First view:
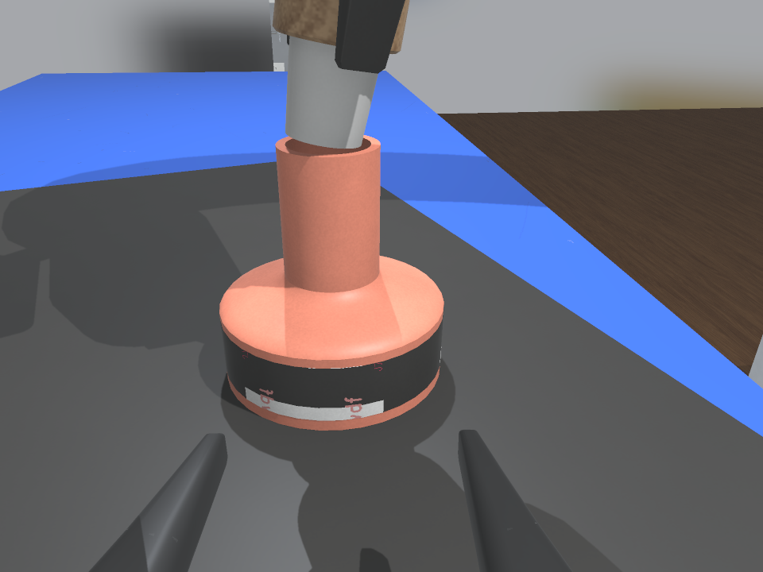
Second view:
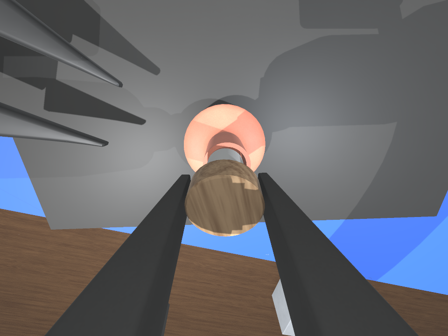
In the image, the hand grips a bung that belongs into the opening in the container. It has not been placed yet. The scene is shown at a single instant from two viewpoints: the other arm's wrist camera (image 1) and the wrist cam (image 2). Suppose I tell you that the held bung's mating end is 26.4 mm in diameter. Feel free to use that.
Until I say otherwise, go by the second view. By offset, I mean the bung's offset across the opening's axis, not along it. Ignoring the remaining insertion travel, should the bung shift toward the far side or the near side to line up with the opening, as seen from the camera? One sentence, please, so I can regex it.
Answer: It should shift toward the far side.
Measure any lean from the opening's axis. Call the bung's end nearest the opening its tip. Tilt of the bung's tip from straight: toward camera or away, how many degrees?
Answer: Toward, 9°
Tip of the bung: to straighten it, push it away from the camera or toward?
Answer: Away
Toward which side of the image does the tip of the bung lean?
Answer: Right
